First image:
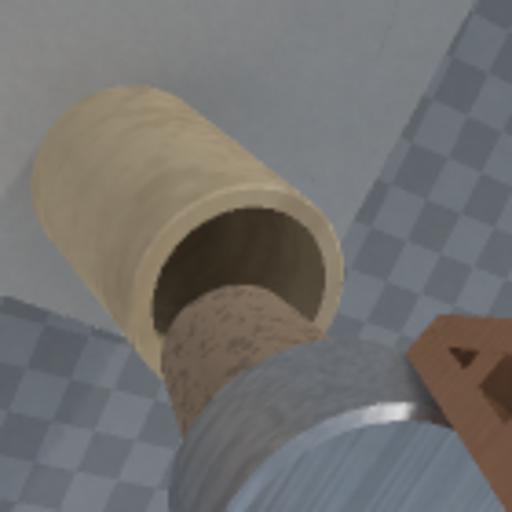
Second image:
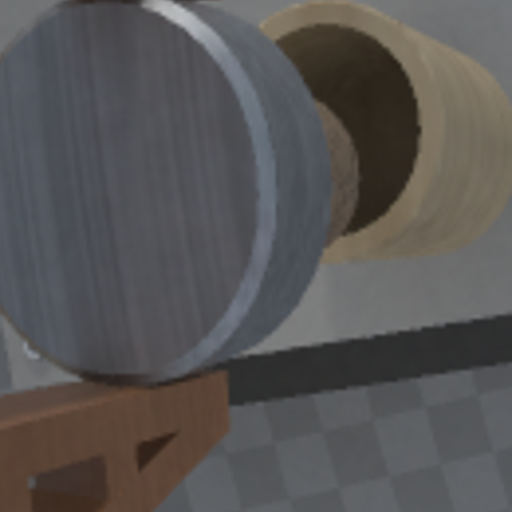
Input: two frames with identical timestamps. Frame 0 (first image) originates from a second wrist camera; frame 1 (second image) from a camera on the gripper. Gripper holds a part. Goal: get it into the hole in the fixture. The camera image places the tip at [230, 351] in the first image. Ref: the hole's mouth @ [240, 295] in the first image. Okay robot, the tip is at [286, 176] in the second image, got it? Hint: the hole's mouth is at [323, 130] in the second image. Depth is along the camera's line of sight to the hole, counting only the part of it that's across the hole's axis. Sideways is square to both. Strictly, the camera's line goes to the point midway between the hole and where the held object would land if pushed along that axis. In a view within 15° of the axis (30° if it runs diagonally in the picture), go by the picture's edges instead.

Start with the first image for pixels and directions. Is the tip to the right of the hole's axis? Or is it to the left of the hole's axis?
Left
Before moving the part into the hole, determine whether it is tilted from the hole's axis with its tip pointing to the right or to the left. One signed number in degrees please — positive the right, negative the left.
4
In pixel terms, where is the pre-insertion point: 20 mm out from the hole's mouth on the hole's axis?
[321, 379]
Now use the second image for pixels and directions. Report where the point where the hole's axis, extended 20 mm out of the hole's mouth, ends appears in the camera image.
[251, 115]
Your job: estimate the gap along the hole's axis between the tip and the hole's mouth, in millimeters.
6.9 mm
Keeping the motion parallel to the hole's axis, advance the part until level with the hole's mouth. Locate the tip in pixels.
[309, 179]
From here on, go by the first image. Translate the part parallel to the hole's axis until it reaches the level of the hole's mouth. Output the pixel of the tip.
[206, 323]
